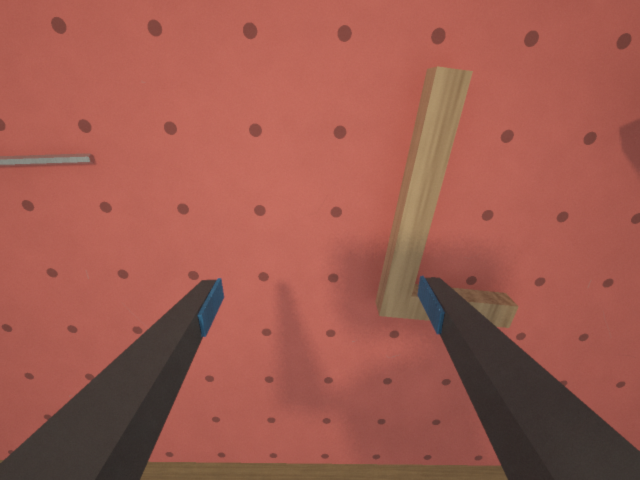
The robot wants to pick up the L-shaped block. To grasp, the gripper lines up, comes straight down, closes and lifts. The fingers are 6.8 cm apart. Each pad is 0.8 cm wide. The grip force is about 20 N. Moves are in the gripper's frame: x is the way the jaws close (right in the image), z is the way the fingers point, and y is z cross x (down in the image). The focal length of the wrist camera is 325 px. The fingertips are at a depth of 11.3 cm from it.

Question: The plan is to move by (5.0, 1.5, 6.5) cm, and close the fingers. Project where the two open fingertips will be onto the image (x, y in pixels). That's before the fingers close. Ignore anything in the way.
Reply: (348, 244) and (472, 243)

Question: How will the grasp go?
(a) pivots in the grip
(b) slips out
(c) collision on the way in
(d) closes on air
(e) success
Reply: e

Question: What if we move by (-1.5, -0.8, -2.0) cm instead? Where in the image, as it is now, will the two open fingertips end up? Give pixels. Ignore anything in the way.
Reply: (149, 302) and (389, 299)

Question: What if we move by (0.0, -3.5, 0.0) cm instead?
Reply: (208, 190) and (431, 187)
